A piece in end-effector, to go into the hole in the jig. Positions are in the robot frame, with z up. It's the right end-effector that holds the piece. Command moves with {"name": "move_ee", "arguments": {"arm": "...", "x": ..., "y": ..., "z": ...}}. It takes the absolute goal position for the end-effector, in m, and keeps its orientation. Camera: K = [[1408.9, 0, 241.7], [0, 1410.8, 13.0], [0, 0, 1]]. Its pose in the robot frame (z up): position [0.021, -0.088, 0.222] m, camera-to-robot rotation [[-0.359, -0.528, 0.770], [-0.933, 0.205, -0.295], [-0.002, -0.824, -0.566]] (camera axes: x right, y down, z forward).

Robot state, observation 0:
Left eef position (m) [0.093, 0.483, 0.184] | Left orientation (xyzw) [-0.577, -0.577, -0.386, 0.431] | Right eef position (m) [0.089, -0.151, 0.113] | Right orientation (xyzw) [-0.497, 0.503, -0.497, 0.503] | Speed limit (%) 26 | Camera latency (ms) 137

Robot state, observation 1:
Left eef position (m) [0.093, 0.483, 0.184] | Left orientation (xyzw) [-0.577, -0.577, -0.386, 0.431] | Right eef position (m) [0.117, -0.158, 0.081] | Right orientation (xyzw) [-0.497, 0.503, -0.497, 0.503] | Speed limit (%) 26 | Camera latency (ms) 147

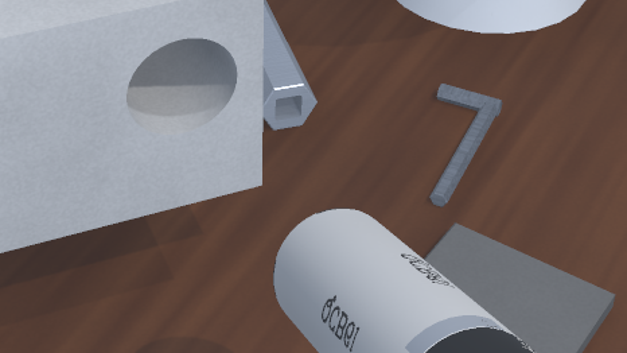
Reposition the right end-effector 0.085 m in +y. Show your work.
Now at [0.117, -0.158, 0.081]
Move by [0.000, 0.085, 0.000]
x: 0.117 + 0.000 = 0.117
y: -0.158 + 0.085 = -0.073
z: 0.081 + 0.000 = 0.081
Answer: {"name": "move_ee", "arguments": {"arm": "right", "x": 0.117, "y": -0.073, "z": 0.081}}

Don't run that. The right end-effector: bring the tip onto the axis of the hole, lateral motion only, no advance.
{"name": "move_ee", "arguments": {"arm": "right", "x": 0.117, "y": -0.151, "z": 0.082}}
